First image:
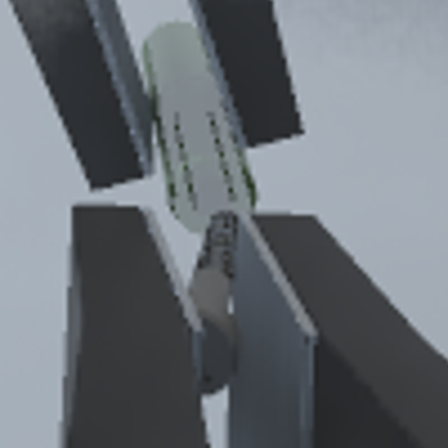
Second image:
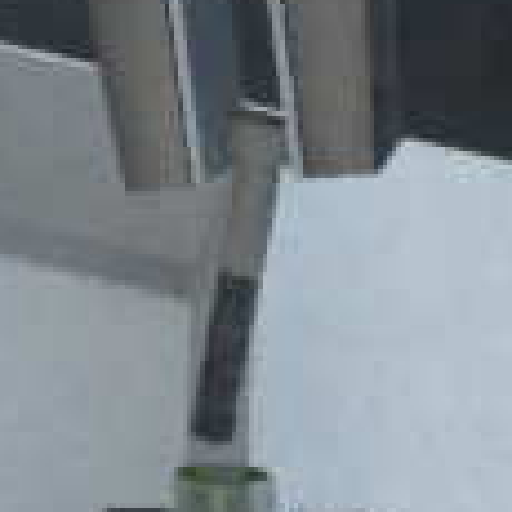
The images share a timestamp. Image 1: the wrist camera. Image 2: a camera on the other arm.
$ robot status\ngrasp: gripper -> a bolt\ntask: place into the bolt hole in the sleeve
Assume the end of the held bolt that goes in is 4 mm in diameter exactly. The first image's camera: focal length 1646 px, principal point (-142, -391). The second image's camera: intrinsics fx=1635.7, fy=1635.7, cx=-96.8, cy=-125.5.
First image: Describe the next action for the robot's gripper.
Swing the bolt's rear end 11° right and 10° away from the camera, pivoting on its tip. Shift the bolt 0.8 mm left and 2.2 mm towards the camera. Then push it straight in.
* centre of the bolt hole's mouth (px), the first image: (212, 197)
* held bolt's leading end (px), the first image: (229, 229)
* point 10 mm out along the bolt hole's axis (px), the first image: (224, 248)
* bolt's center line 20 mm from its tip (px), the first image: (204, 310)
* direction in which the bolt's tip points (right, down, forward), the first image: [0.32, 0.00, 0.95]
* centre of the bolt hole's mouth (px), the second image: (223, 473)
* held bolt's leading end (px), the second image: (210, 436)
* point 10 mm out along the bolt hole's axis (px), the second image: (219, 355)
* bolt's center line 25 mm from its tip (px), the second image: (260, 162)
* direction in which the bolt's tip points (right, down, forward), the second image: [-0.17, 0.98, 0.04]
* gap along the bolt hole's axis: 2.7 mm
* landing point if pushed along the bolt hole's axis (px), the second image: (211, 468)
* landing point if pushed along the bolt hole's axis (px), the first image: (225, 216)

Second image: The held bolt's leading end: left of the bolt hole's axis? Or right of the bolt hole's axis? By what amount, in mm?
left, 1.1 mm
